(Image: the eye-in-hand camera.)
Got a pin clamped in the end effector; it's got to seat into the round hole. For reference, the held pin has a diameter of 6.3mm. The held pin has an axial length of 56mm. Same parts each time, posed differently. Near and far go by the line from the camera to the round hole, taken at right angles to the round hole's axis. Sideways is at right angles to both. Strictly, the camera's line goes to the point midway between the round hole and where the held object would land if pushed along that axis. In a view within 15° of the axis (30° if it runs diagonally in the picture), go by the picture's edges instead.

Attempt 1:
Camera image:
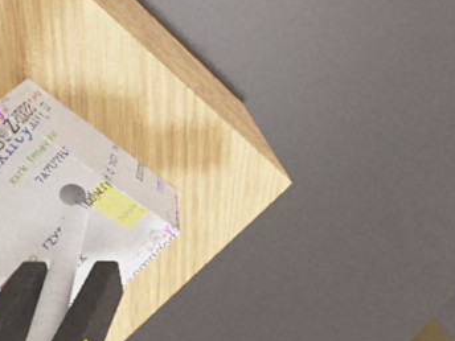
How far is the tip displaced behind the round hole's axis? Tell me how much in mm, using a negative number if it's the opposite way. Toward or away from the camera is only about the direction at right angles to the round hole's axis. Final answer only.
5.6

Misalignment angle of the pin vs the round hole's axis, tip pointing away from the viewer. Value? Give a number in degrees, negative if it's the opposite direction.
2

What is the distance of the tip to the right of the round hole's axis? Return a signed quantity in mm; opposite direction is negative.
3.1

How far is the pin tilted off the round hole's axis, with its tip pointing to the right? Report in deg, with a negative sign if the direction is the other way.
-2

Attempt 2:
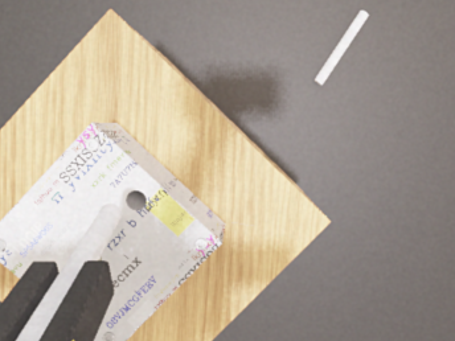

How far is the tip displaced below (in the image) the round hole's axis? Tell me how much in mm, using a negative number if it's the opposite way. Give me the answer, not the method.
-0.7

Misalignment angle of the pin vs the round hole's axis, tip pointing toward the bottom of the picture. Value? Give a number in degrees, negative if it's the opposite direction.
-19

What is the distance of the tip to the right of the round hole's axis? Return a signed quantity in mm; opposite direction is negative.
-1.4

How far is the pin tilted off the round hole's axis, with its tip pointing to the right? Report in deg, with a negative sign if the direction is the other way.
1
